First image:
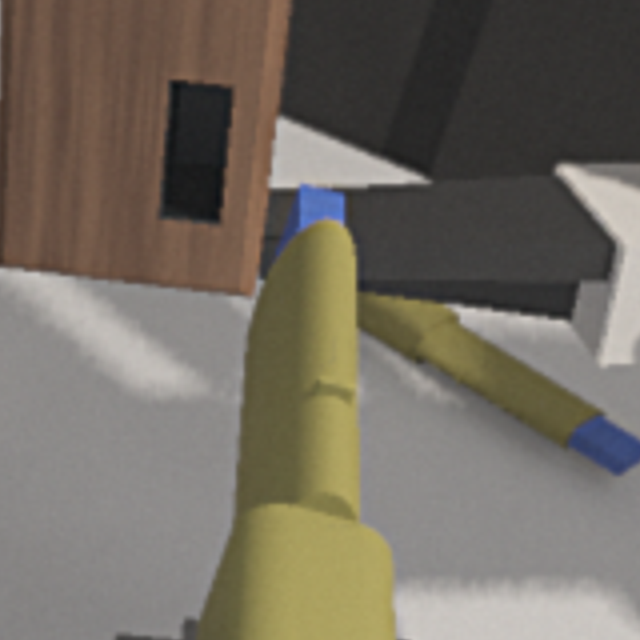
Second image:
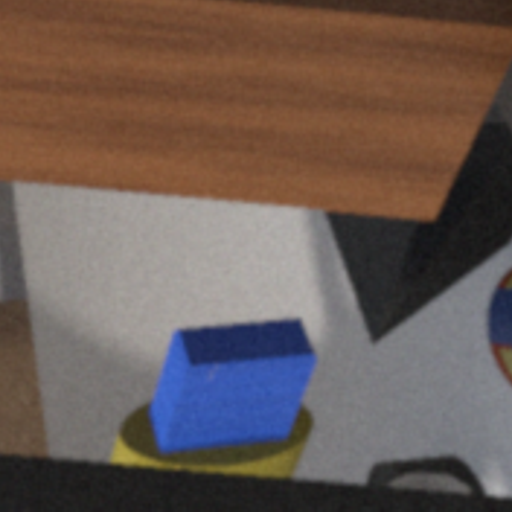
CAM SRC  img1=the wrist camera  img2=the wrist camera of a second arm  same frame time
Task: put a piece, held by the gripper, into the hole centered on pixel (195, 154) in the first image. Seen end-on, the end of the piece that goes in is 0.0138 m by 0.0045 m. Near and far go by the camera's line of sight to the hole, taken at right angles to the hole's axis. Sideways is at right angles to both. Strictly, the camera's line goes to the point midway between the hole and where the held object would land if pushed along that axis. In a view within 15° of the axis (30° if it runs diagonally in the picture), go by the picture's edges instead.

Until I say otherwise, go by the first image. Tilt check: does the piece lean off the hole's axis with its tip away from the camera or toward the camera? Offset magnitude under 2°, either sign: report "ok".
ok
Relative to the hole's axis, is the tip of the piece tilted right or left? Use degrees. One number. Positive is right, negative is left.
-2
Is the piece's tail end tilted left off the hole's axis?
No
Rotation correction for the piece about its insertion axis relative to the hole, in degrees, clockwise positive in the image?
-11
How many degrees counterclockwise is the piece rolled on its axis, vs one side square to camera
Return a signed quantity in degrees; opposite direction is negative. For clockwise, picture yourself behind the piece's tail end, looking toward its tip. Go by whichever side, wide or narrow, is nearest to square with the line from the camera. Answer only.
-16
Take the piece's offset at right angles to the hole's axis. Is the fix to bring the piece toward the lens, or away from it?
Toward the lens, 1 mm.
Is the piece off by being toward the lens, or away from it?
Away from the lens, 1 mm.
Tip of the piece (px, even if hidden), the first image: [301, 244]
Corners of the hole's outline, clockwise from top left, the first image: [171, 81], [232, 88], [218, 223], [160, 216]
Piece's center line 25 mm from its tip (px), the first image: [297, 368]
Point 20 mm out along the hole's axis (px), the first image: [177, 236]
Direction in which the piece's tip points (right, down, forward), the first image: [0.04, -0.56, 0.83]
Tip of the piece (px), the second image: [246, 341]
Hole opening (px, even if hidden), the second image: [242, 149]
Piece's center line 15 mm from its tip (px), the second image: [217, 425]
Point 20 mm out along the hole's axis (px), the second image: [202, 266]
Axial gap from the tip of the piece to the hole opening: 14 mm
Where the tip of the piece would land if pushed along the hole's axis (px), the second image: [279, 256]
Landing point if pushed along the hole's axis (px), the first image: [307, 185]
